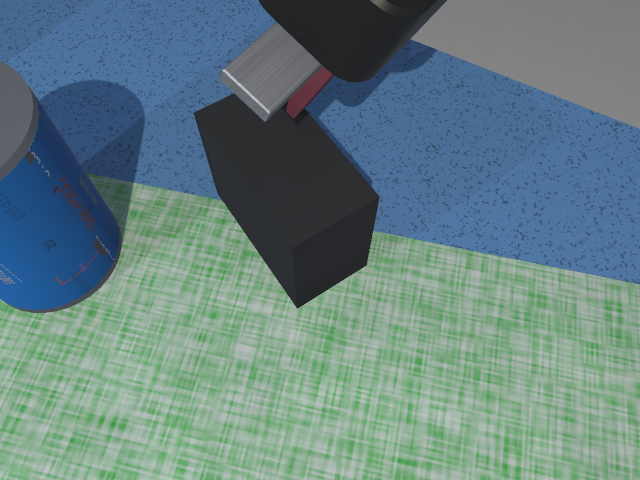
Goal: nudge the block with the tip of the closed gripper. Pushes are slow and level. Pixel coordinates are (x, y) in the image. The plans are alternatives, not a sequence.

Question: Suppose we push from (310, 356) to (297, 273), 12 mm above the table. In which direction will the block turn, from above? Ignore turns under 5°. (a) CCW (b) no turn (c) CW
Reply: b

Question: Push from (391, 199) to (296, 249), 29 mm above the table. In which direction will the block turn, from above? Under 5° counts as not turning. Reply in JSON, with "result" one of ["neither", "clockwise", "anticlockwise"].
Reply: {"result": "clockwise"}

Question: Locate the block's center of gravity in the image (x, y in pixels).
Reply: (286, 194)
